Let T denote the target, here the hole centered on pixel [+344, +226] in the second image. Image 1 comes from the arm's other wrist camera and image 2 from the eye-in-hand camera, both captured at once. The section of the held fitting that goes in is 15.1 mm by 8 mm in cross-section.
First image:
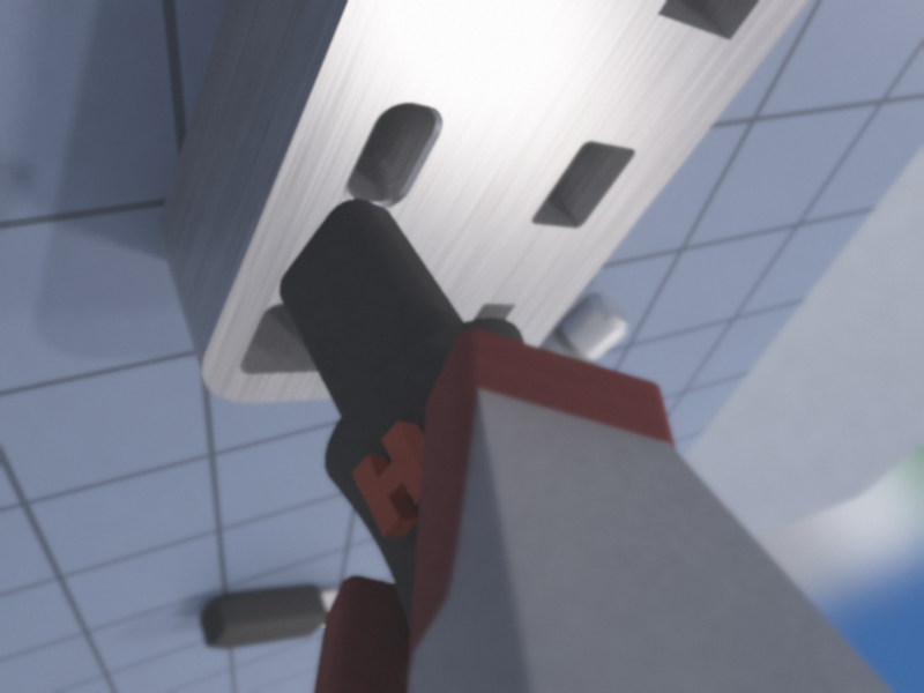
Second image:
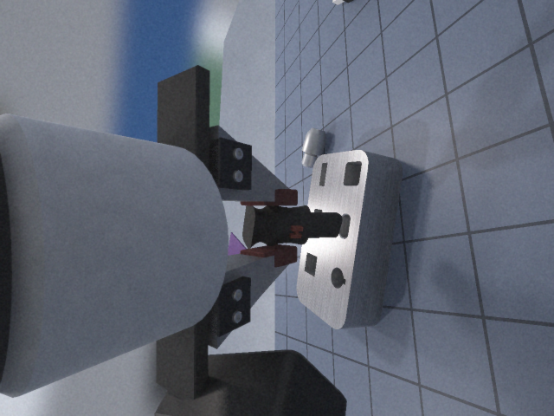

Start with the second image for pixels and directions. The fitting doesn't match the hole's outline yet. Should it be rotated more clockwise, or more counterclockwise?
It should be rotated more counterclockwise.
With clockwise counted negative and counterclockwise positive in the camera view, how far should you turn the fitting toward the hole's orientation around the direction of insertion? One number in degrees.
+16.3°
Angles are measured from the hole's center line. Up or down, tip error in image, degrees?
Up 4.9°
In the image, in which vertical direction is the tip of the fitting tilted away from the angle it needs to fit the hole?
Up
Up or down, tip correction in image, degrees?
Down 4.9°
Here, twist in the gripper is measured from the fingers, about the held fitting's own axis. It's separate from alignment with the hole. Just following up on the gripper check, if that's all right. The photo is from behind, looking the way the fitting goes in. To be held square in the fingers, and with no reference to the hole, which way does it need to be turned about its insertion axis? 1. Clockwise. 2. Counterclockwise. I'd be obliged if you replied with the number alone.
2
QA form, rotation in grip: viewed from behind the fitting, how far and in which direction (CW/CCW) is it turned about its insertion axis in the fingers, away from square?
20.7° CW
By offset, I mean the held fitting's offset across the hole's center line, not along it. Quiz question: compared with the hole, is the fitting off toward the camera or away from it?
Toward it
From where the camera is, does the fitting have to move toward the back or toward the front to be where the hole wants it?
back
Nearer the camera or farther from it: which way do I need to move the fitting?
Farther from it.
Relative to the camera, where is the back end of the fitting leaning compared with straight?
Away from the camera
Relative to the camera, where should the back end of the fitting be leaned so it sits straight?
Toward the camera
